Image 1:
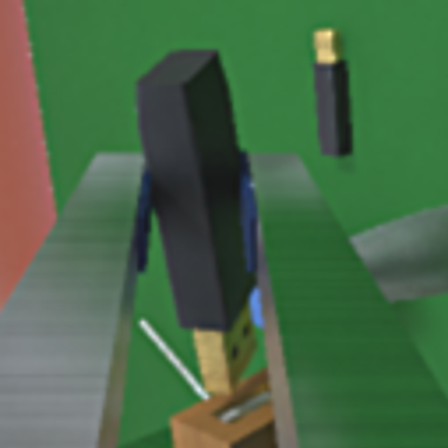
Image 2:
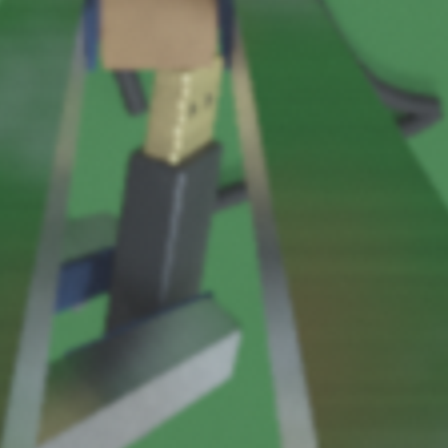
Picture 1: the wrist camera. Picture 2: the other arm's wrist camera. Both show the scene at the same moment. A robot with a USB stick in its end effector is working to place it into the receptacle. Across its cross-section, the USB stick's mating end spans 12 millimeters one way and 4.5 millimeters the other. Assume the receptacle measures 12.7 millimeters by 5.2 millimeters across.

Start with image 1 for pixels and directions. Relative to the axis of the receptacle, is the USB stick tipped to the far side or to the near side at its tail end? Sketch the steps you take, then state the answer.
If it were straight, the USB stick would be seen about 65° from end-on
It's seen about 53° from end-on
Its tail end leans 65 - 53 = 12° to the near side, so its leading end points to the far side
So: near side

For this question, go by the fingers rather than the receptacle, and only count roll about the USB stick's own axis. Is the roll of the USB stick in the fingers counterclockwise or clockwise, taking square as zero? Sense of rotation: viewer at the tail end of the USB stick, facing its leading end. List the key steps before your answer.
Across its leading end, its midline runs from (218,368) to (246,371)
Square in the fingers, that would run from (217,371) to (246,367)
So it's rolled about 22° clockwise
So: clockwise

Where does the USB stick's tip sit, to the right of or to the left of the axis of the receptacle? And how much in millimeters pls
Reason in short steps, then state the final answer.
Leading end at (232,369), receptacle at (250,402)
Gap along the axis ≈ 3.9 mm
Pushed straight in, it lands at (235,392)
Its miss has a component of 13.6 px left
Scale that way ≈ 6.54 px/mm
Offset = 13.6 / 6.54 = 2.1 mm
So: 2.1 mm left

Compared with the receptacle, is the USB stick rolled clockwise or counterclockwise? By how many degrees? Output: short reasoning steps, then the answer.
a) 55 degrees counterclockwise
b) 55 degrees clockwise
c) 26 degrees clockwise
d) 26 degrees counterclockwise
Across its leading end, its midline runs from (218,368) to (246,371)
Matched to the receptacle, that would run from (222,364) to (242,375)
So it's rolled about 26° counterclockwise
So: d

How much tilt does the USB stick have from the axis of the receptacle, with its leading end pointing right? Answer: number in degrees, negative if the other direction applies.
2

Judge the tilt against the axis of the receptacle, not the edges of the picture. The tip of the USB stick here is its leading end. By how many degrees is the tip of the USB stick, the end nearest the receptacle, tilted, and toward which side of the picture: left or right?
2° to the right

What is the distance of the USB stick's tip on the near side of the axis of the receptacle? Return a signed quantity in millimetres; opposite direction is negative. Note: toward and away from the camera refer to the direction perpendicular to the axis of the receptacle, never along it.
-3.8

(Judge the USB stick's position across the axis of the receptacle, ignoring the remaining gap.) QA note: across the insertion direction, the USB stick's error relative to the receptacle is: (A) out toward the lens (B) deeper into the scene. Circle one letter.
B
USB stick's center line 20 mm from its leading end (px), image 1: (212,258)
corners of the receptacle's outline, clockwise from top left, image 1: (208,414), (268,381), (291,390), (231,424)
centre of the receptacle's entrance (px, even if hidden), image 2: (158,33)
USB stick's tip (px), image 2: (191,58)
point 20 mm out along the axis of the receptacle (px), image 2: (158,171)
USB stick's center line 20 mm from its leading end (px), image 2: (169,203)
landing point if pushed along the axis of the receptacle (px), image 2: (191,30)
